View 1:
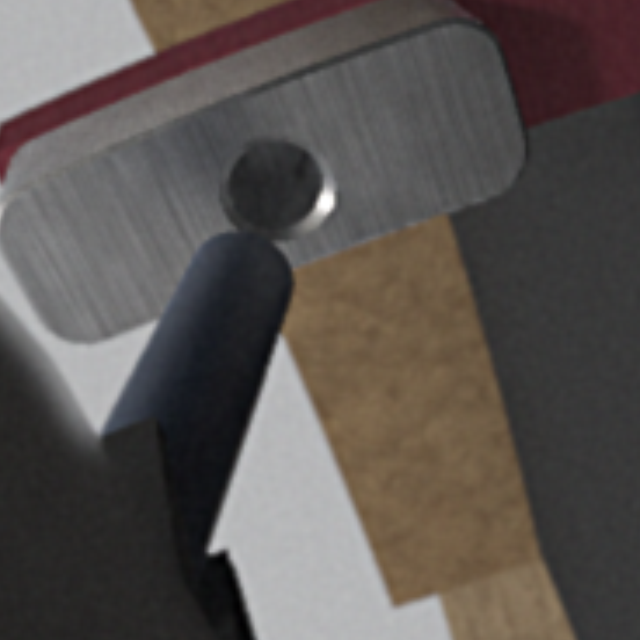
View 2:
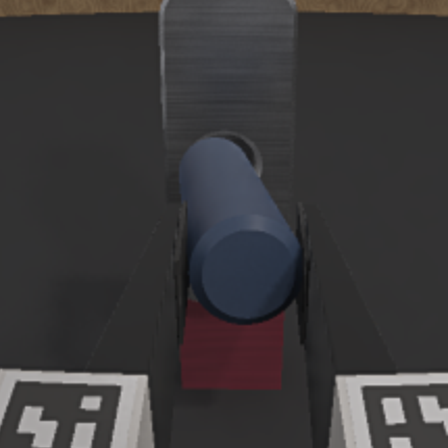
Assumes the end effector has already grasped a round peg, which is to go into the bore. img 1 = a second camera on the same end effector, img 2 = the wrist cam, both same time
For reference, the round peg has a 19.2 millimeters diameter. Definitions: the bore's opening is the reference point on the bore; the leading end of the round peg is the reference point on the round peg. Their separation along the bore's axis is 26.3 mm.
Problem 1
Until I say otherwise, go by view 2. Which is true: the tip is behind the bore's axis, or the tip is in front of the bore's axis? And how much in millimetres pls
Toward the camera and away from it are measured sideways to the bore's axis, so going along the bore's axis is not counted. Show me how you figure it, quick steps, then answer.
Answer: View 2: tip at (213, 171), bore at (224, 165)
View 1: tip at (243, 275), bore at (277, 189)
Let g be the gap along the axis, d the offset away from view 2's camera, and s the offset to the right in view 2
s ≈ -2.9 mm
In view 2 it looks 1.7 mm out along the axis: 0.43 g + 0.9 d + 0.01 s = 1.7
In view 1 it looks -10.4 mm across the axis (right is positive): 1.0 d - 0.01 s = -10.4
Solving: g = 25.8 mm, d = -10.4 mm
Answer: In front, 10.4 mm
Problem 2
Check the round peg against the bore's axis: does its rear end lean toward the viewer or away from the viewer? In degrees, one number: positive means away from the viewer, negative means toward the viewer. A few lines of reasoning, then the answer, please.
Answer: Tip at (213, 171)
50 mm back along its center line: (229, 216)
If it were straight, that would be at (205, 272)
The difference has a component of 52.1 px toward the viewer
At about 4.04 px/mm, that's 52.1 / 4.04 = 12.9 mm
Its rear end leans asin(12.9 / 50) = 15° that way, so its tip points away from the viewer
Answer: -15
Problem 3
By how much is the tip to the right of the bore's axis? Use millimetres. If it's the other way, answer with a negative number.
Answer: -2.9
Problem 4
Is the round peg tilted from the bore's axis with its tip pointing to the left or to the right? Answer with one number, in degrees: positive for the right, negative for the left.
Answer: -5
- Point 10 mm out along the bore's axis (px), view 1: (283, 208)
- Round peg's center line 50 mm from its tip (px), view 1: (177, 430)
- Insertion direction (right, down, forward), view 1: [0.00, -0.64, 0.77]
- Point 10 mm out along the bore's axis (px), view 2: (223, 179)
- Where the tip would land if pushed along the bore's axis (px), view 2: (217, 133)
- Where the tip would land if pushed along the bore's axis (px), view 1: (232, 217)
